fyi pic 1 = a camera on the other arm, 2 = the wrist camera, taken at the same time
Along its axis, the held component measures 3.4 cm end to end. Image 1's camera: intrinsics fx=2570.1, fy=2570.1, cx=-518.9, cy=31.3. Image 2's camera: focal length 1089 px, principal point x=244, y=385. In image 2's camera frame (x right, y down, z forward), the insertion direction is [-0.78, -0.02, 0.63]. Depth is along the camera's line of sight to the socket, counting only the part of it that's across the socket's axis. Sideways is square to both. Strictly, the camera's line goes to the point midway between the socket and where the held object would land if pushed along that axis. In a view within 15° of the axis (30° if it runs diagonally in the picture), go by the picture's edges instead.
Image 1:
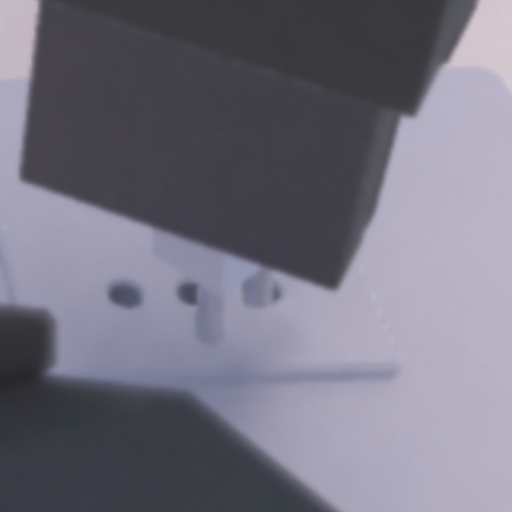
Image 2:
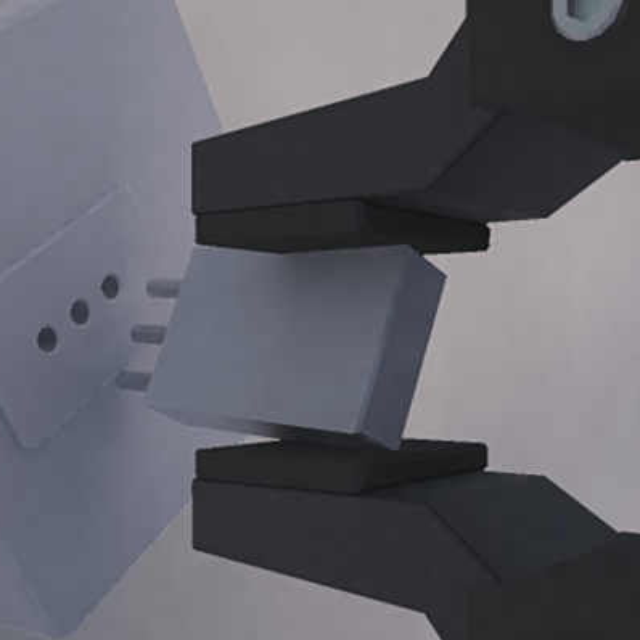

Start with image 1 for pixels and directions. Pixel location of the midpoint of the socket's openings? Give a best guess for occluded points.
x=194, y=291
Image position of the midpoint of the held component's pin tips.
x=256, y=299
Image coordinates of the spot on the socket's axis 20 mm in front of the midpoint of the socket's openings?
x=239, y=81
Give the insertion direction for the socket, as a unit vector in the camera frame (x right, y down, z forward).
[0.01, 0.79, 0.62]
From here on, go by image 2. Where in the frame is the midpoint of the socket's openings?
x=81, y=312
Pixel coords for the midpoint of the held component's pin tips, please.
x=138, y=333
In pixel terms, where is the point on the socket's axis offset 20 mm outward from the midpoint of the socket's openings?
x=234, y=308
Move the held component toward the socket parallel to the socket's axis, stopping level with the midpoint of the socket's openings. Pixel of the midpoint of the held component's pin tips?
x=116, y=333
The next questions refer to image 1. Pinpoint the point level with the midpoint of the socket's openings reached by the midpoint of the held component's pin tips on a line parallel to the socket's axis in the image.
x=249, y=331
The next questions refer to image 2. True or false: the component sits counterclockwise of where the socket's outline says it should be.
True.
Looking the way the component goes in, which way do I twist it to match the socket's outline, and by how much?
Clockwise, 36°
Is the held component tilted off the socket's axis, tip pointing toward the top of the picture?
yes
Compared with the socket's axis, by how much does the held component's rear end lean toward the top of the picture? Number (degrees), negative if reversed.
-3
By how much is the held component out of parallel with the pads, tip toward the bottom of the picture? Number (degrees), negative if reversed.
-3
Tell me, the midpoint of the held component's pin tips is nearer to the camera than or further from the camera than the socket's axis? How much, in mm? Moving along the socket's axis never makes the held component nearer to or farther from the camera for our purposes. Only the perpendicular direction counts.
further, 4.7 mm
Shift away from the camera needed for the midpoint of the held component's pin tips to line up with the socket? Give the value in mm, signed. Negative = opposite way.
-4.7
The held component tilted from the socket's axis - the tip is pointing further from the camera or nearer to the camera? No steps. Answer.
further
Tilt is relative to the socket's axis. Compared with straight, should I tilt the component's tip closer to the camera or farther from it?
Closer to the camera.
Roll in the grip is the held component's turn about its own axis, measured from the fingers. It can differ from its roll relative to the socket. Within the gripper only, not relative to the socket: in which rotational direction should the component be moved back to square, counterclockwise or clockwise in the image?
Counterclockwise
